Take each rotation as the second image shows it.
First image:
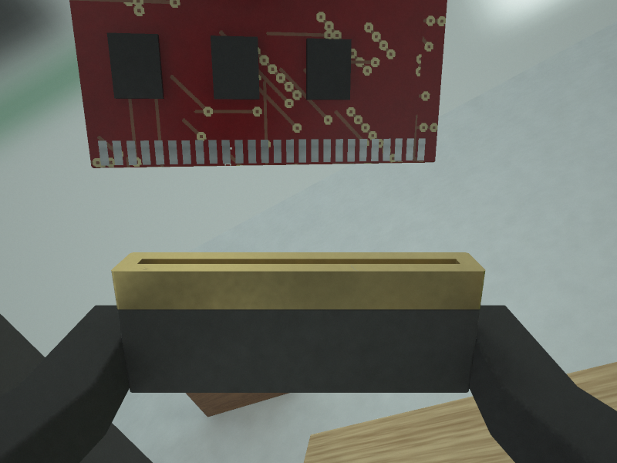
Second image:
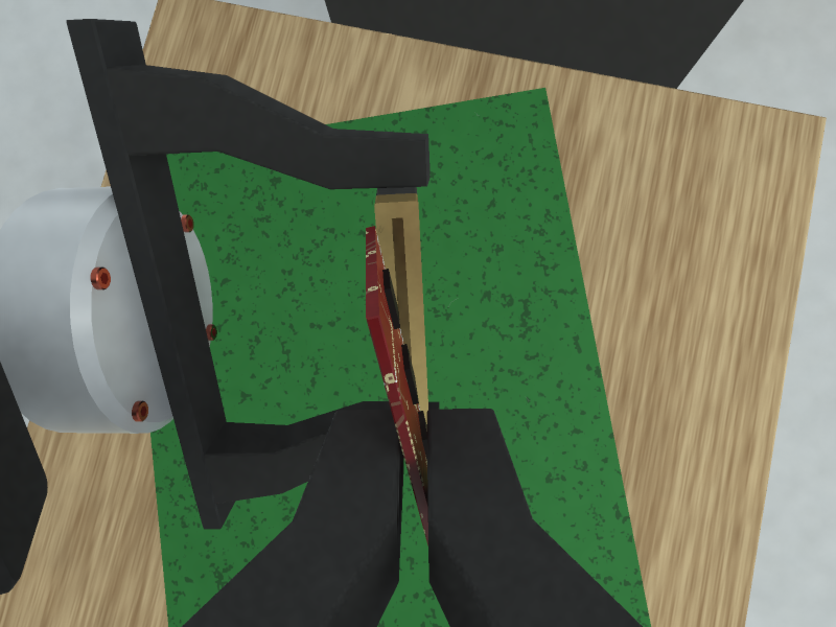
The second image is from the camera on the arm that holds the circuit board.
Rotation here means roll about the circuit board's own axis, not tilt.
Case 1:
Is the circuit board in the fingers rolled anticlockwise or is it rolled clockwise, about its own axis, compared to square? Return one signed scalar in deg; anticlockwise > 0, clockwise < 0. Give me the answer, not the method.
+10.7
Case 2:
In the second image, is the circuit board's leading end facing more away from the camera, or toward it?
away
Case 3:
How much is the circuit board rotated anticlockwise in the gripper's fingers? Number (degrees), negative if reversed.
+10.7
